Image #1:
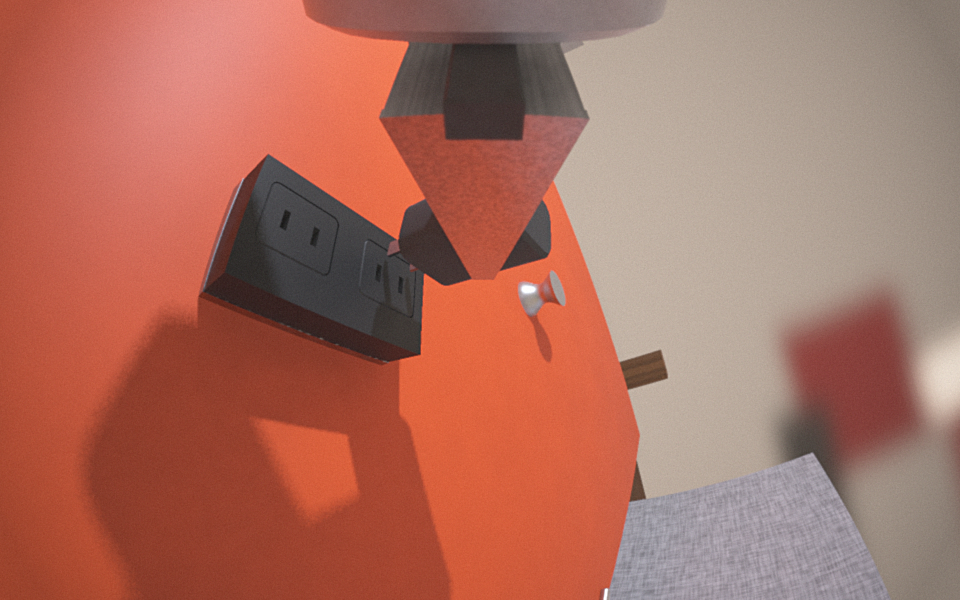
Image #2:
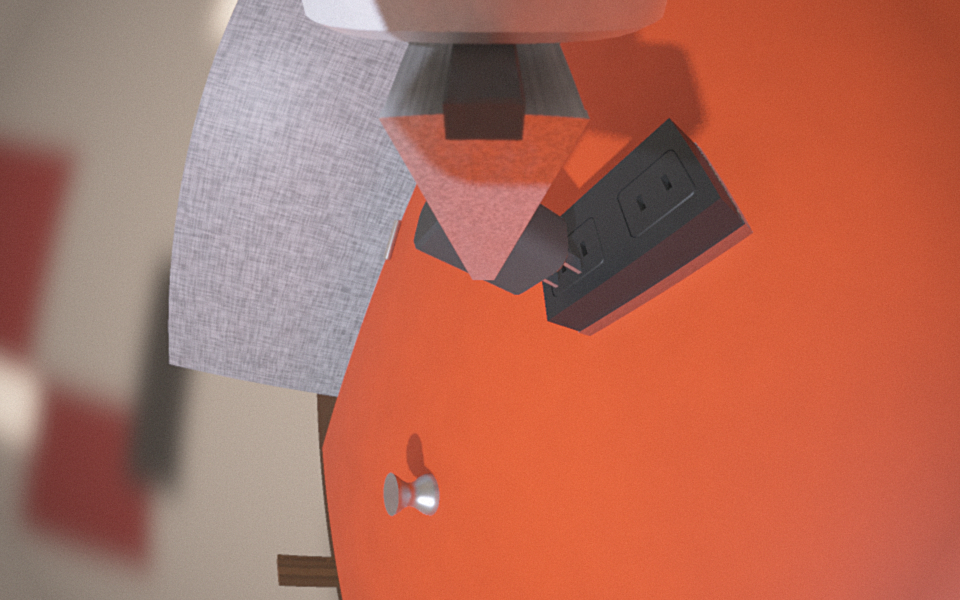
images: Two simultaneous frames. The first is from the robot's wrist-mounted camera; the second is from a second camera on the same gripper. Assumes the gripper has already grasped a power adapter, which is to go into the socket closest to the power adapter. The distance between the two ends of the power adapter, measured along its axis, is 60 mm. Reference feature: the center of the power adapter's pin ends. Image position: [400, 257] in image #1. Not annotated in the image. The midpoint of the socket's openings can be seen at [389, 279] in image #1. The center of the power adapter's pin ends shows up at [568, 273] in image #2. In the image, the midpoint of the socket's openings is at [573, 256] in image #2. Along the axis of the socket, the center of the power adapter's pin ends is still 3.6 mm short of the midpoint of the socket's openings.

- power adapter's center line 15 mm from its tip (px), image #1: [427, 247]
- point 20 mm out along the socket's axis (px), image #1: [428, 264]
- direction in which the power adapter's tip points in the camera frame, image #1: [-0.81, 0.20, 0.55]
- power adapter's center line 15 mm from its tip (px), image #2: [540, 258]
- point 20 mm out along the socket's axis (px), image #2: [536, 239]
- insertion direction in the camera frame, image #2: [0.85, 0.27, 0.46]
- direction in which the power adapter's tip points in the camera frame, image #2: [0.82, 0.36, 0.45]
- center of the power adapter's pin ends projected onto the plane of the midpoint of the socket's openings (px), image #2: [574, 276]
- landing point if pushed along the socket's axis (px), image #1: [394, 260]
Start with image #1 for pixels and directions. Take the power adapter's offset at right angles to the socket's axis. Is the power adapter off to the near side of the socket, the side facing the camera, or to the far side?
far
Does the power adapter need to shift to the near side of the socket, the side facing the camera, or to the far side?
near
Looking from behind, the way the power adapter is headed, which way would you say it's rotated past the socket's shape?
Clockwise.
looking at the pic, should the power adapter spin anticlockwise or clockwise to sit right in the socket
anticlockwise
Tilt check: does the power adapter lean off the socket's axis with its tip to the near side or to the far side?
far side
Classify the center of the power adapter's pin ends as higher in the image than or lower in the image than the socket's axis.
higher
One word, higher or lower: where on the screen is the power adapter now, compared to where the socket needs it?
higher
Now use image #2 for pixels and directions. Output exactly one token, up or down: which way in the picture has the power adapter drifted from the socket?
down
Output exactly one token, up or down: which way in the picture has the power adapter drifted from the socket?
down
